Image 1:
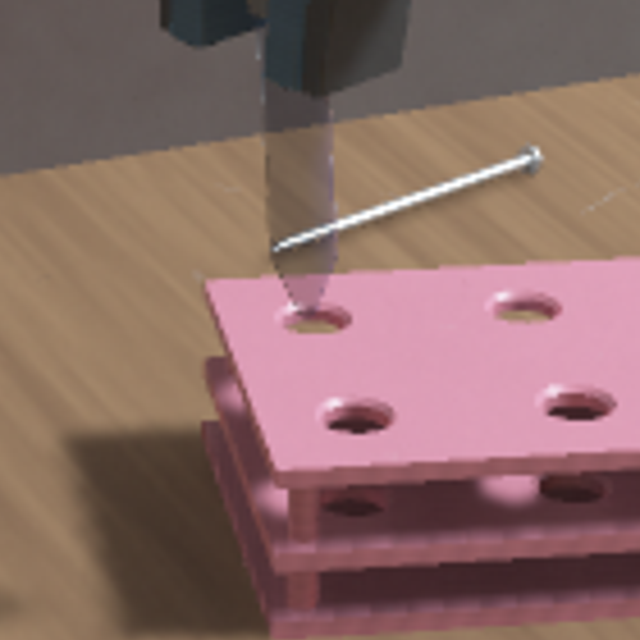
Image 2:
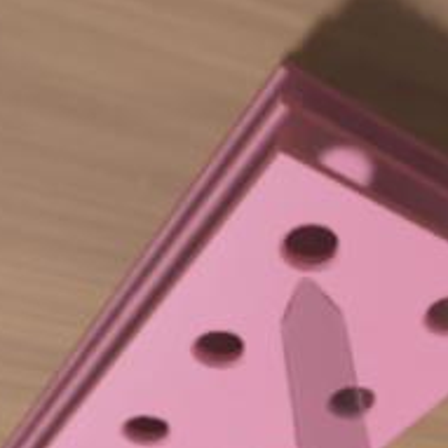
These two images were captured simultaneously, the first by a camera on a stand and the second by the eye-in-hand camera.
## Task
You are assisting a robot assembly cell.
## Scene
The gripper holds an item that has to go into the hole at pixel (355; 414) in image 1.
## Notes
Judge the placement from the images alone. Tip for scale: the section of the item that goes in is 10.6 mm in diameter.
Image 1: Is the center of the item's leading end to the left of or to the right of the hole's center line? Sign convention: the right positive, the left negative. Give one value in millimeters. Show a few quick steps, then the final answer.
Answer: Leading end at [306, 314], hole at [355, 414]
Gap along the axis ≈ 22.5 mm
Pushed straight in, it lands at [303, 442]
Its miss has a component of 51.5 px to the left
Scale that way ≈ 6.25 px/mm
Offset = 51.5 / 6.25 = 8.2 mm
Answer: -8.2

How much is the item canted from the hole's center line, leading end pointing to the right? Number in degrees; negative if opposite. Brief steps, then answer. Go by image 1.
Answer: Leading end at [306, 314]
30 mm back along its center line: [297, 132]
If it were straight, that would be at [311, 138]
The difference has a component of 14.2 px to the left
At about 6.45 px/mm, that's 14.2 / 6.45 = 2.2 mm
Its back end leans asin(2.2 / 30) = 4° that way, so its leading end points to the right
Answer: 4

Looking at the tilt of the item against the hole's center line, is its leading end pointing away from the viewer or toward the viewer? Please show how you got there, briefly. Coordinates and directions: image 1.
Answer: If it were straight, the item would be seen about 65° from end-on
It's seen about 69° from end-on
Its back end leans 69 - 65 = 4° away from the viewer, so its leading end points toward the viewer
Answer: toward

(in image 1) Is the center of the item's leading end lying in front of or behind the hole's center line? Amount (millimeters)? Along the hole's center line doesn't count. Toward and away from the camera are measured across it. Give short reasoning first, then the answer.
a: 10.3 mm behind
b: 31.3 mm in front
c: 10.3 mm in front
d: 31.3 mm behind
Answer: Image 1: leading end at [306, 314], hole at [355, 414]
Image 2: leading end at [305, 282], hole at [312, 248]
Let g be the gap along the axis, d the offset away from image 1's camera, and s the offset to the right in image 1
s ≈ -8.2 mm
In image 1 it looks 15.4 mm out along the axis: 0.89 g + 0.45 d = 15.4
In image 2 it looks -1.2 mm across the axis (right is positive): 0.69 d - 0.72 s = -1.2
Solving: g = 22.5 mm, d = -10.3 mm
Answer: c

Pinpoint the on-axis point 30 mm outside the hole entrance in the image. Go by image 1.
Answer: [360, 244]

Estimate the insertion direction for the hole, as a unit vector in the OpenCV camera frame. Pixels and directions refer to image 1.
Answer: [-0.01, 0.94, 0.33]

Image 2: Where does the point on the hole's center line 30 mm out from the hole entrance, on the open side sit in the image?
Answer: [314, 366]

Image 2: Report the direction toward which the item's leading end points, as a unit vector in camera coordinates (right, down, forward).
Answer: [-0.15, -0.77, 0.62]

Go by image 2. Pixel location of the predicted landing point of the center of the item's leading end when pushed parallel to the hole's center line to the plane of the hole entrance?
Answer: [304, 195]

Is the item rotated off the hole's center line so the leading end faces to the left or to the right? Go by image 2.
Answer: left

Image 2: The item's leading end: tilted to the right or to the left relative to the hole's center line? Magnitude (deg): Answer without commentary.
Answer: left, 6°

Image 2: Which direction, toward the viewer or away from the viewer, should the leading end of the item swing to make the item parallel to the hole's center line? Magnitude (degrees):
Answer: 0°

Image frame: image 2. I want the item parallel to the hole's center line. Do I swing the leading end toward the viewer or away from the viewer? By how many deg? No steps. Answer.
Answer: 0°
